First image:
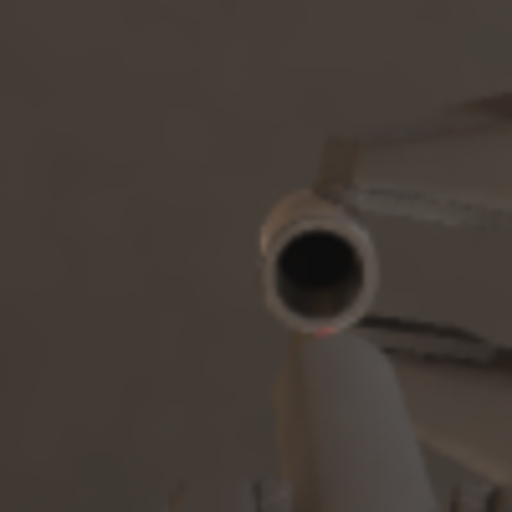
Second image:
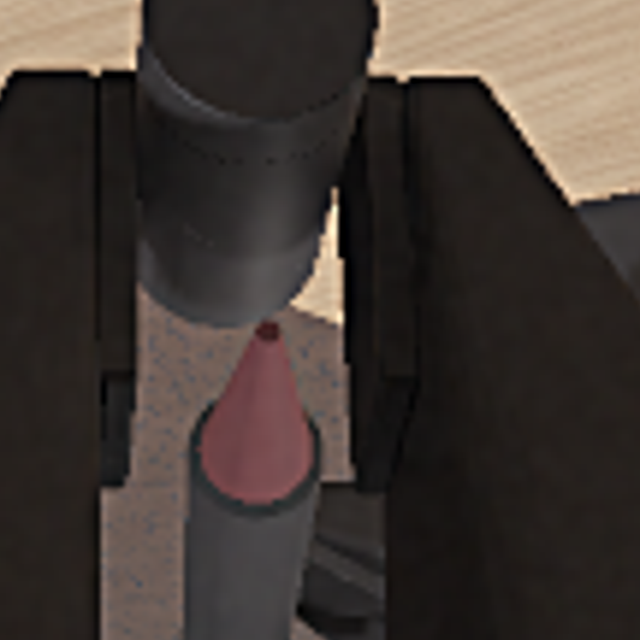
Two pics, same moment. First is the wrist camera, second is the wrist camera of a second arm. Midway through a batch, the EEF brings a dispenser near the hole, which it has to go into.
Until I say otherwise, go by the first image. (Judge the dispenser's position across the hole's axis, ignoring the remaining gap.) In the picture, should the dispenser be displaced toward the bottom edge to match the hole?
No

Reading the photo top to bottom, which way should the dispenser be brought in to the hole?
Toward the top

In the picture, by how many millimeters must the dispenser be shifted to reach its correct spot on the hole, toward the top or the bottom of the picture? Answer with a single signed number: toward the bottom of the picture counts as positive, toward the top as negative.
-3.6 mm

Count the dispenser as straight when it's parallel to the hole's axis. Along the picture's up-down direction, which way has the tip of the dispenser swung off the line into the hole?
Upward
